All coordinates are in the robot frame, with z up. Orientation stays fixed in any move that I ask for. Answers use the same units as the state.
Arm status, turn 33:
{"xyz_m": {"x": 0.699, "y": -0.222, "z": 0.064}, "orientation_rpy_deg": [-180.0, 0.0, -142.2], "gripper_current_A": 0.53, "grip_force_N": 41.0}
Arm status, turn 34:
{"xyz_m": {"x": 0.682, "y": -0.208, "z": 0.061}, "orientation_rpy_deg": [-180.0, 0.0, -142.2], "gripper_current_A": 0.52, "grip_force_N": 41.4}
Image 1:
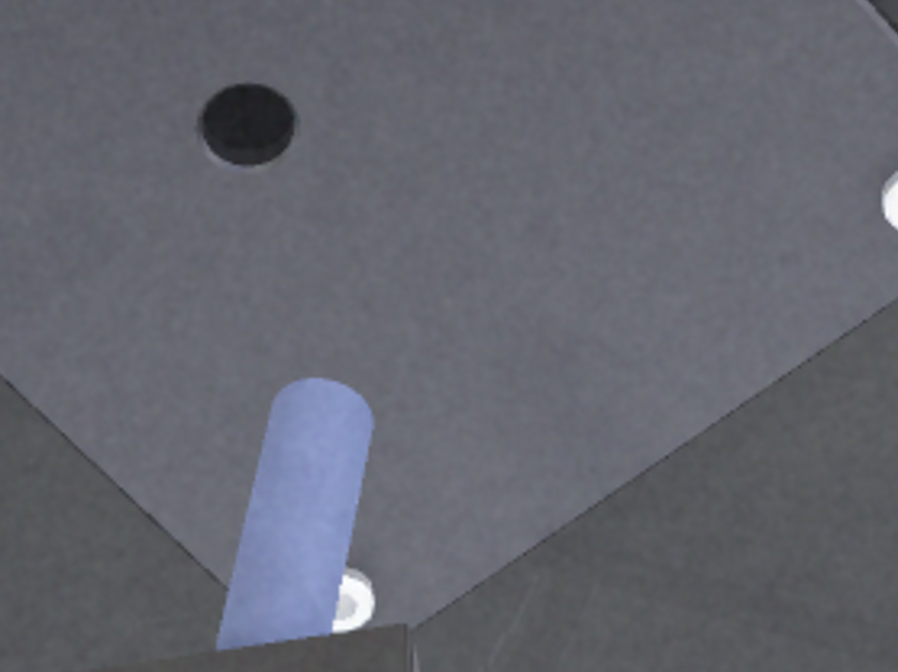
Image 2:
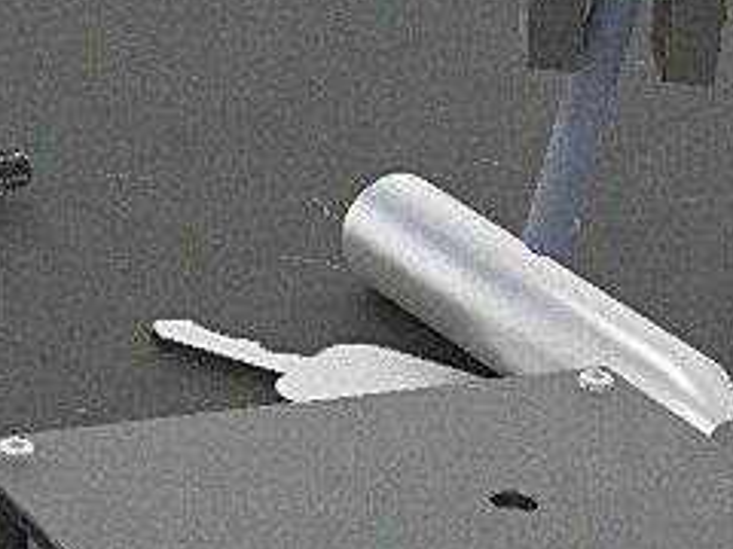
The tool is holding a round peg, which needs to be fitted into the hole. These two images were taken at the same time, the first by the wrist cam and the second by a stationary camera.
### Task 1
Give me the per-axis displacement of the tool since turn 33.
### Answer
{"x": -0.017, "y": 0.014, "z": -0.003}

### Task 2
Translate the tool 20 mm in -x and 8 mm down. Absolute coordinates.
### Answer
{"x": 0.662, "y": -0.208, "z": 0.053}

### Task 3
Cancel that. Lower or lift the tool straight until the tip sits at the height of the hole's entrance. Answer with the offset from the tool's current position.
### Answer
{"x": 0.000, "y": 0.000, "z": -0.030}
